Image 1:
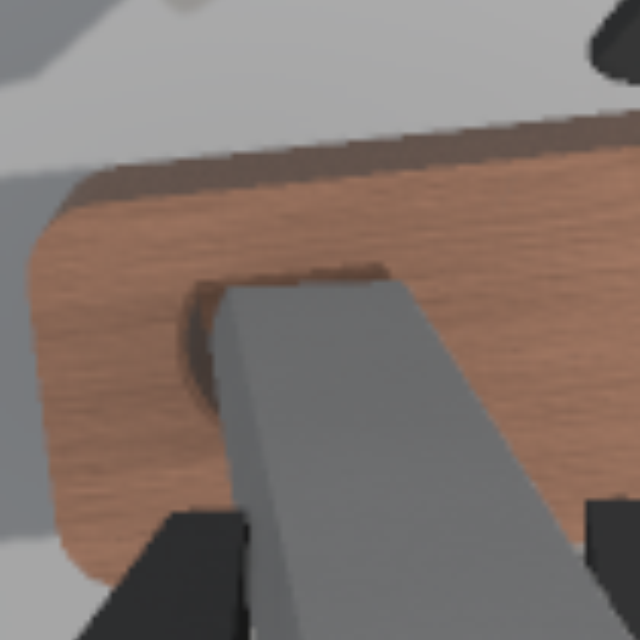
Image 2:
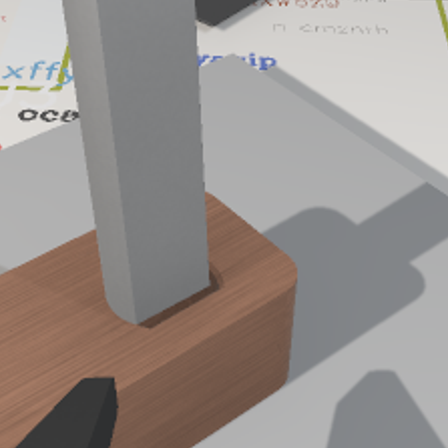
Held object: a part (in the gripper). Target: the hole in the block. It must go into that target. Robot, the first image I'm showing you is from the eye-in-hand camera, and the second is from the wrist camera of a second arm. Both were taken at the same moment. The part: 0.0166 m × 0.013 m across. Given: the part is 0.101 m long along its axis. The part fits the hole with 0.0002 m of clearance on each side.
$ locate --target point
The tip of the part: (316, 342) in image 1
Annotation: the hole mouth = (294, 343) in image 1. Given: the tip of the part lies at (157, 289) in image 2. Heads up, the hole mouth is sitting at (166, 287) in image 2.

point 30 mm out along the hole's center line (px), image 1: (293, 428)
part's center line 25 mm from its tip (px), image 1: (341, 409)
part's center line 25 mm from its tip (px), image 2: (146, 171)
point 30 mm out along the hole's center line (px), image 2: (164, 138)
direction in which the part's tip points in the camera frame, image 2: [0.01, 0.77, 0.64]
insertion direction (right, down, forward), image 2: [-0.03, 0.79, 0.61]
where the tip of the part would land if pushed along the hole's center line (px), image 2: (157, 292)
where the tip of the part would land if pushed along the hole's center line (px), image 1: (316, 340)
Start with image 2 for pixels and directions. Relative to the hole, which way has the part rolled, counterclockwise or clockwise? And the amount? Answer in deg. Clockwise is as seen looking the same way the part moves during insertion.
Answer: 4° clockwise
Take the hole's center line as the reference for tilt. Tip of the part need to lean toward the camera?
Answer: Yes
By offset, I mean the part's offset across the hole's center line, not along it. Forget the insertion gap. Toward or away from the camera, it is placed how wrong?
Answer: Too much toward the camera
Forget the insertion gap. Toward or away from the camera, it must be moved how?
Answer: Away from the camera
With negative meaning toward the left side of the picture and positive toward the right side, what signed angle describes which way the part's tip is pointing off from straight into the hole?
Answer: +3°
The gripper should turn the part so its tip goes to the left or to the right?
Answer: So the tip goes to the left.
